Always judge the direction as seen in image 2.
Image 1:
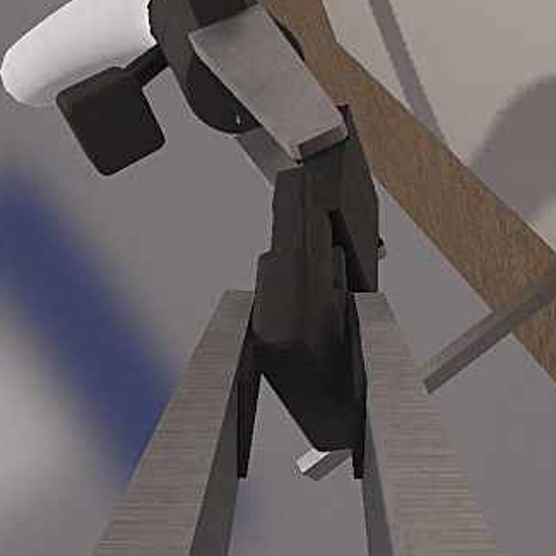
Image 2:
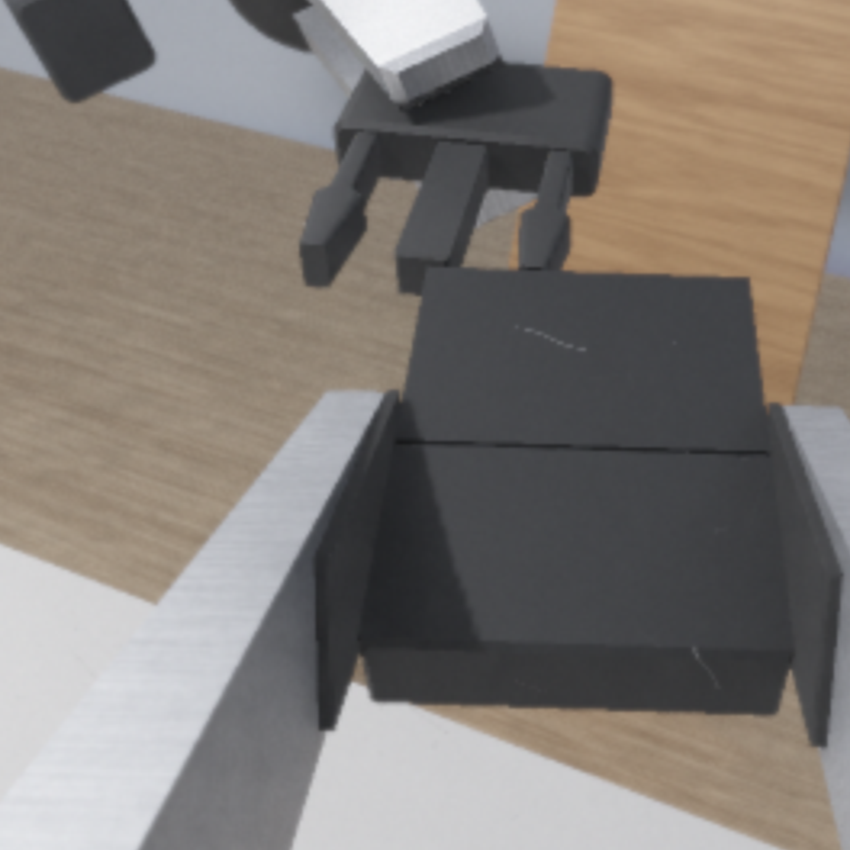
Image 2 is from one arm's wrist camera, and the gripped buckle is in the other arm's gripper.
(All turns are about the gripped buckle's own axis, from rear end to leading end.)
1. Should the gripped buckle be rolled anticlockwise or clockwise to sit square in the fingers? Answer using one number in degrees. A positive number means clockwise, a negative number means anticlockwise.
-19
